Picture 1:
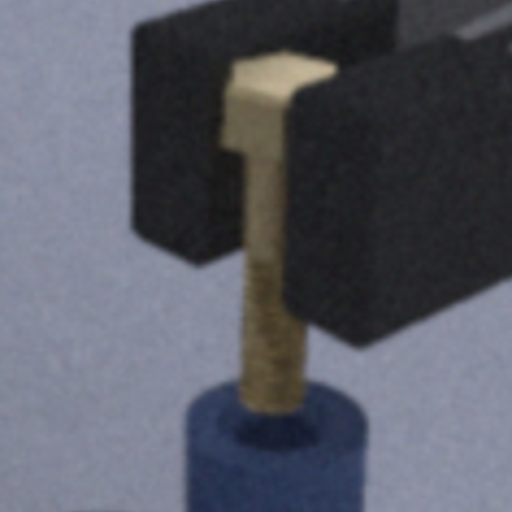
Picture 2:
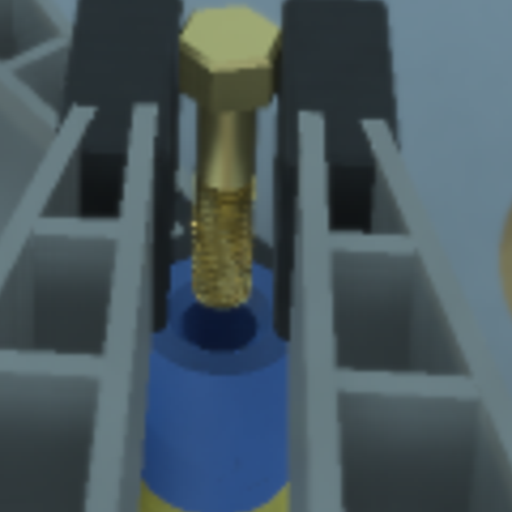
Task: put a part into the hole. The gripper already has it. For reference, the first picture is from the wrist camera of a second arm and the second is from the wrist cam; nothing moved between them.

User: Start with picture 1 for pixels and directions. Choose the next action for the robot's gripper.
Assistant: It's lined up and straight, so guide it straight in.
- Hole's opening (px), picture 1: [276, 421]
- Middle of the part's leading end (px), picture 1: [272, 398]
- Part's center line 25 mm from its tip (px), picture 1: [283, 84]
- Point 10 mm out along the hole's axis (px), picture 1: [280, 303]
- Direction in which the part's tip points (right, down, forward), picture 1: [0.01, 0.88, 0.47]
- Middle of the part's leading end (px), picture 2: [221, 289]
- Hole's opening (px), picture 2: [219, 313]
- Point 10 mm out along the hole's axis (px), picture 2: [223, 219]
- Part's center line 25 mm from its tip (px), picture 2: [230, 40]
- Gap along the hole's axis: 2 mm
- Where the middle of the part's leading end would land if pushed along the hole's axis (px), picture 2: [220, 309]
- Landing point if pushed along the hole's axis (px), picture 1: [271, 422]
